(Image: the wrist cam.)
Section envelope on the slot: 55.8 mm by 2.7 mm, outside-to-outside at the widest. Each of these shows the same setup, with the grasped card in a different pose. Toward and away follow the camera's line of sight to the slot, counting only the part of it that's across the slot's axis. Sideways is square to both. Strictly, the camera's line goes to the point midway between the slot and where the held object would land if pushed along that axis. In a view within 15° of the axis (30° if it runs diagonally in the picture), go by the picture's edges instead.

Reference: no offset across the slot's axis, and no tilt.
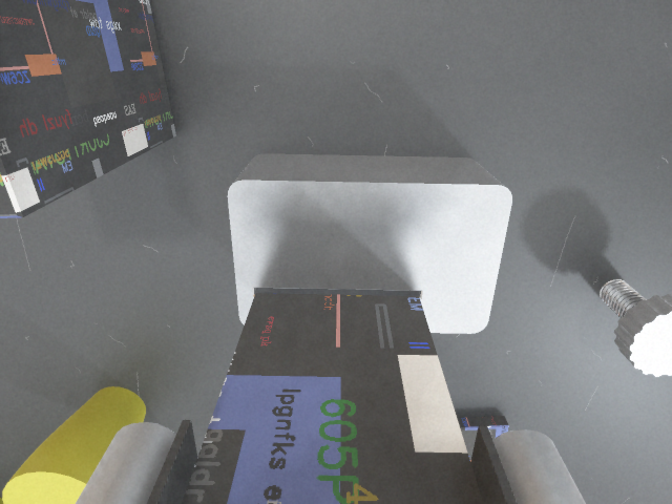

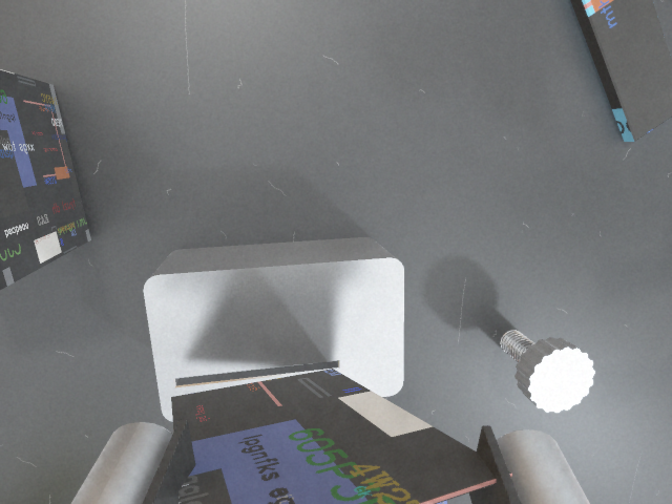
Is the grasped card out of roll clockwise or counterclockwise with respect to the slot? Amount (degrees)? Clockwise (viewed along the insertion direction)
2 degrees clockwise
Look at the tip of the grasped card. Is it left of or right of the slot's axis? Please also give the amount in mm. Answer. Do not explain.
0.5 mm left
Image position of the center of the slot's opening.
(259, 373)

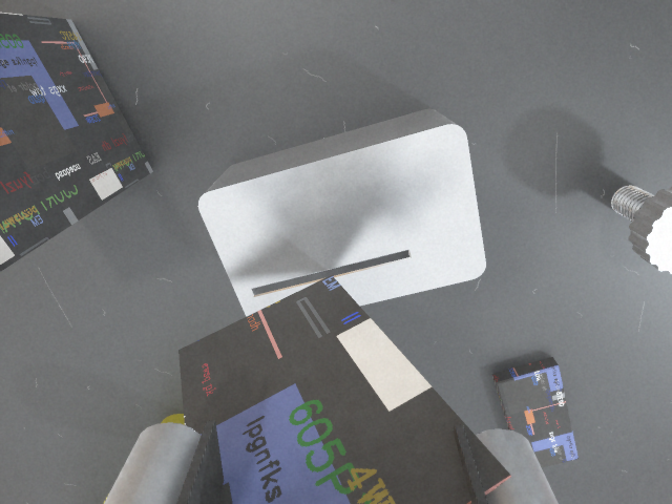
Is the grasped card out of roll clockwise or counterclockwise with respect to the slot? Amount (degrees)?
2 degrees counterclockwise
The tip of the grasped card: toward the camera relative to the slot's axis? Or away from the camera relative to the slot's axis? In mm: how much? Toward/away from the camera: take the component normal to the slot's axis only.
12.2 mm away
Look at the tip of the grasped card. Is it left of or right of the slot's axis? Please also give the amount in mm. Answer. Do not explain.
20.7 mm left
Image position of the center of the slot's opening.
(329, 274)

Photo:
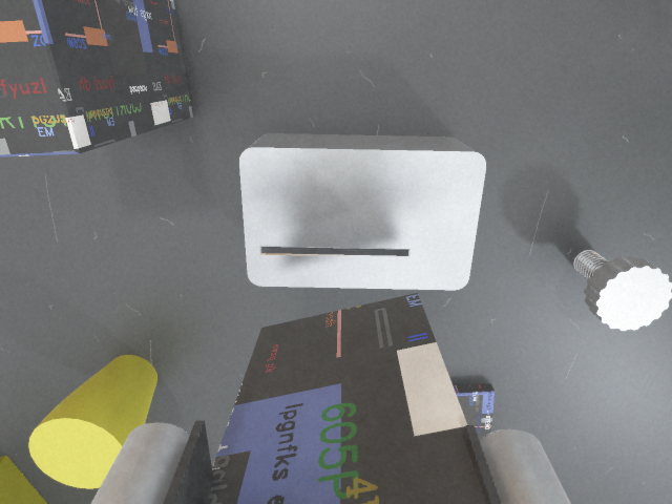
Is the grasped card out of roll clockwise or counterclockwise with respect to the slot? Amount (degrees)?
15 degrees counterclockwise
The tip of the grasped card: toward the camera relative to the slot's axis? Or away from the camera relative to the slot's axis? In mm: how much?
11.4 mm away
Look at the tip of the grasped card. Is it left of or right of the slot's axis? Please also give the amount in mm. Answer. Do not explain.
2.0 mm right
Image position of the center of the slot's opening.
(334, 251)

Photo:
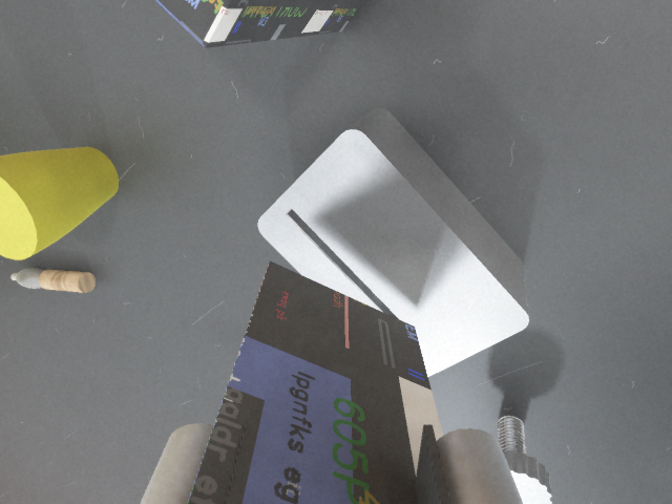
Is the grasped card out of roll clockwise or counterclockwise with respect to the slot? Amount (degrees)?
17 degrees counterclockwise
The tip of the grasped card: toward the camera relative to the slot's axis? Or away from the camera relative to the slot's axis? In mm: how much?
1.6 mm away
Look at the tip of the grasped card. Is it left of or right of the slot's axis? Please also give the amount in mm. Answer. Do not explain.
4.0 mm right
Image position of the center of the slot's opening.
(345, 269)

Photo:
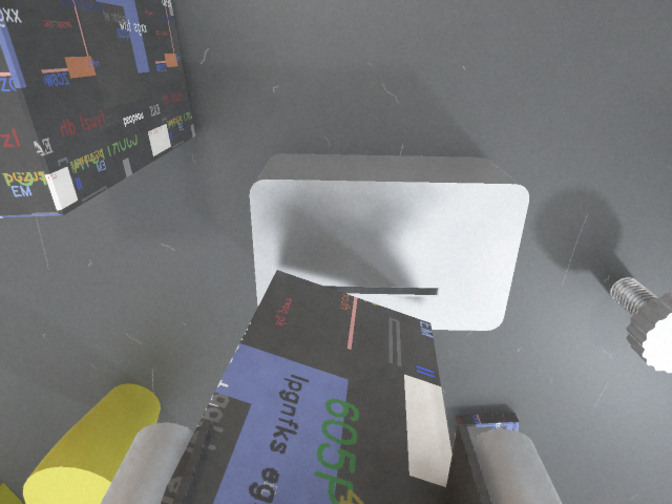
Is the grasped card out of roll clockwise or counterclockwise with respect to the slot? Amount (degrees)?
18 degrees clockwise
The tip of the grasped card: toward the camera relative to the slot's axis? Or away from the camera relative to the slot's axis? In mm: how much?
0.0 mm
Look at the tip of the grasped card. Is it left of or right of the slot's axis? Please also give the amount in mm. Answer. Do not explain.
0.5 mm left
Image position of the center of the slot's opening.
(355, 290)

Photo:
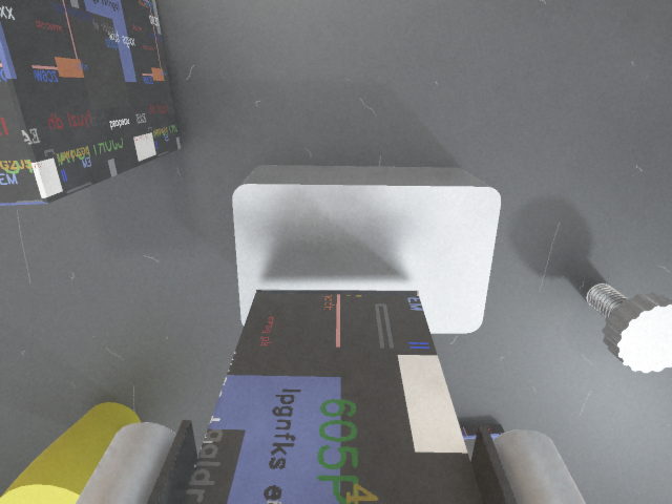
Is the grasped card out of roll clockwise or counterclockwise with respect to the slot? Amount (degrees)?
0 degrees
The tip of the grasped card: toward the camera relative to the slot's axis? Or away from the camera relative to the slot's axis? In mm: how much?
2.5 mm toward
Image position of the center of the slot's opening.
(337, 294)

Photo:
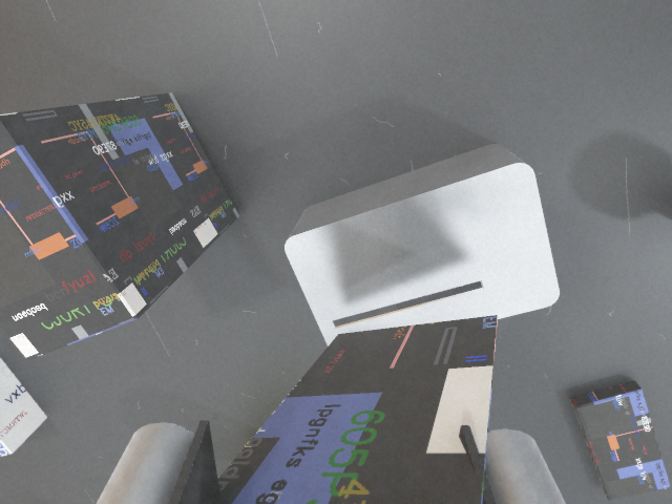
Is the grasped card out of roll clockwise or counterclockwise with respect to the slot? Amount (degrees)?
2 degrees clockwise
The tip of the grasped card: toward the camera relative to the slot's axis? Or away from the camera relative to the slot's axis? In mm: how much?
1.3 mm toward
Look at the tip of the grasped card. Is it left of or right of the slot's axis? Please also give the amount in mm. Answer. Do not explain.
2.1 mm right
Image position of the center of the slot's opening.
(404, 305)
